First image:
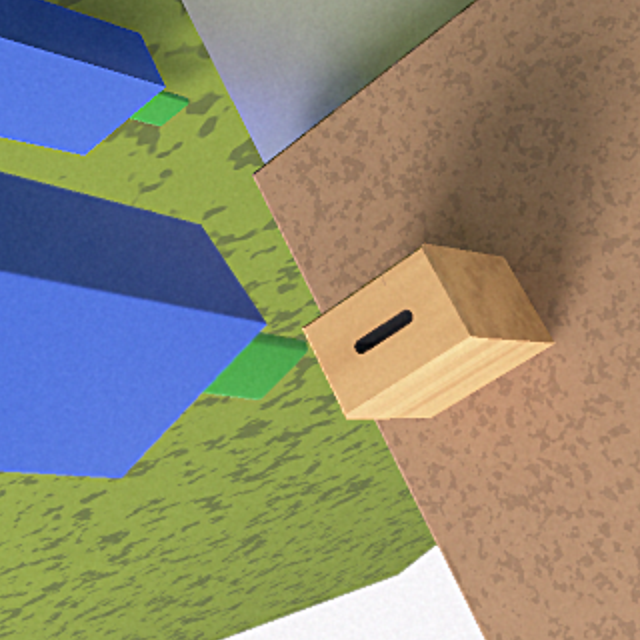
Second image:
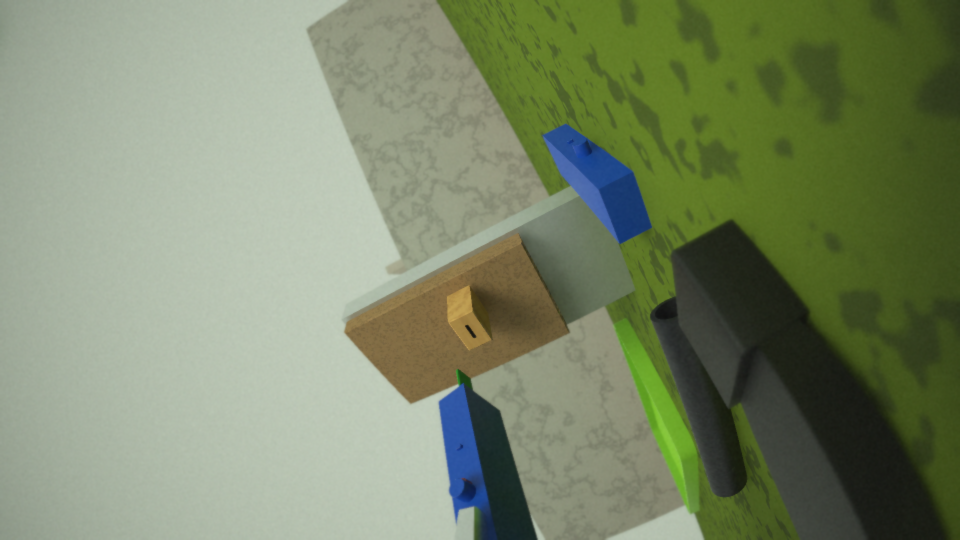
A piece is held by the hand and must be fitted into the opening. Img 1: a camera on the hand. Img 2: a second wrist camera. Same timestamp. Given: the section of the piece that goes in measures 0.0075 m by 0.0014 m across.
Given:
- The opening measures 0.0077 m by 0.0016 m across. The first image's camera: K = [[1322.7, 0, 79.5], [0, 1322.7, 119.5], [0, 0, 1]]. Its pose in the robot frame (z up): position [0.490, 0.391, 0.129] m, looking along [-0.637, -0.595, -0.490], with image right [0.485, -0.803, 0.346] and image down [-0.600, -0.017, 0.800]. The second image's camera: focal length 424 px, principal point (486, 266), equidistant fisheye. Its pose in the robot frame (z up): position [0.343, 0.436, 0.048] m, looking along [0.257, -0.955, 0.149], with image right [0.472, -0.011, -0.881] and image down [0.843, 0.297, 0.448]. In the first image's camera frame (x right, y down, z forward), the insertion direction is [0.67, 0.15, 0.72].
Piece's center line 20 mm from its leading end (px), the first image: (130, 346)
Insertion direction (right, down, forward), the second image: [-0.10, -0.48, 0.87]
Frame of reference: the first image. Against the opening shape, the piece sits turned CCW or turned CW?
CCW
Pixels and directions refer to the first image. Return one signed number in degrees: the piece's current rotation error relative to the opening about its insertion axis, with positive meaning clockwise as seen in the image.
-11.6
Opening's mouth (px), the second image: (470, 331)
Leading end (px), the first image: (280, 370)
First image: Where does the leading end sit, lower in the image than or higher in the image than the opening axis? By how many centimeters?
0.41 cm lower
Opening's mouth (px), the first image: (383, 332)
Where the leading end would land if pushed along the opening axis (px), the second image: (460, 336)
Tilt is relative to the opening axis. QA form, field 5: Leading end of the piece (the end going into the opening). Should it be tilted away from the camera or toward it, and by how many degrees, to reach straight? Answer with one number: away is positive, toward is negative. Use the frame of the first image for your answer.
2.8°
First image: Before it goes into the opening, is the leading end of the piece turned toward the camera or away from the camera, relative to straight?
toward
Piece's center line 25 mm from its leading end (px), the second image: (473, 425)
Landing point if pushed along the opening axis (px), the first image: (404, 373)
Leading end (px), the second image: (463, 374)
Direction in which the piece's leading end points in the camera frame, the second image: [-0.18, -0.44, 0.88]
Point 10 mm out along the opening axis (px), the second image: (472, 347)
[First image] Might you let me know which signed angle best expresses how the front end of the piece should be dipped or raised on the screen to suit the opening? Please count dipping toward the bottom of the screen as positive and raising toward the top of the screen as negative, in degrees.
-4.4°
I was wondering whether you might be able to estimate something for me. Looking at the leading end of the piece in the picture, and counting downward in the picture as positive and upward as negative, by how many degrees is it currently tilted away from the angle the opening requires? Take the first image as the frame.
+4.4°
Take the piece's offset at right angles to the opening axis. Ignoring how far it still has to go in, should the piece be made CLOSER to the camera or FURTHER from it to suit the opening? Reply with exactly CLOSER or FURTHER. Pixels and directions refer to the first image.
FURTHER
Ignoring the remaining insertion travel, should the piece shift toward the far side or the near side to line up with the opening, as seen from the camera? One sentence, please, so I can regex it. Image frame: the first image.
It should shift toward the far side.
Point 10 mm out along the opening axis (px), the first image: (331, 328)
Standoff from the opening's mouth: 2.24 cm
